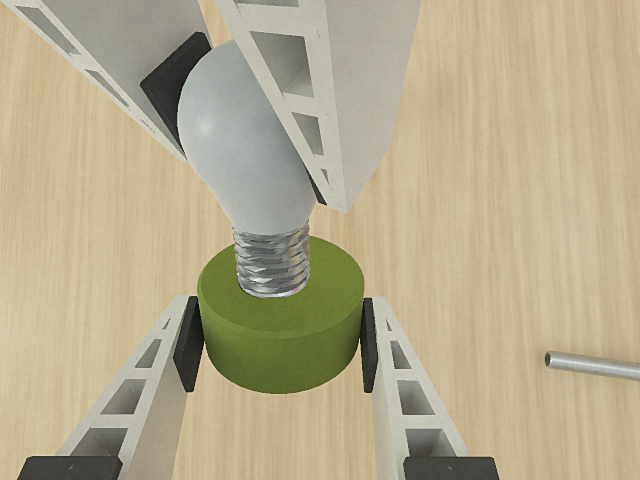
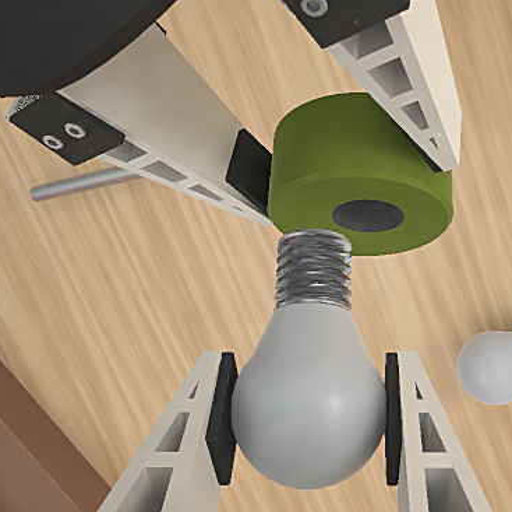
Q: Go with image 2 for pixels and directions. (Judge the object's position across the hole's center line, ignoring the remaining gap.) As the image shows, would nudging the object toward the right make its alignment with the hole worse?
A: No

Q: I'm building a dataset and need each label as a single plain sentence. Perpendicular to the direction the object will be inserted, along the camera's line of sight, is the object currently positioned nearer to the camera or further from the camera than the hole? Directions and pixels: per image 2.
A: It is positioned nearer to the camera.

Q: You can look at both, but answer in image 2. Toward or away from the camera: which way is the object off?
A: Toward the camera

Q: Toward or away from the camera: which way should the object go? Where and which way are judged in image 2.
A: Away from the camera

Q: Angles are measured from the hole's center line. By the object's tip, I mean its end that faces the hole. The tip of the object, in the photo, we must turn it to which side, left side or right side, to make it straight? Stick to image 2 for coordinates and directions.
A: right
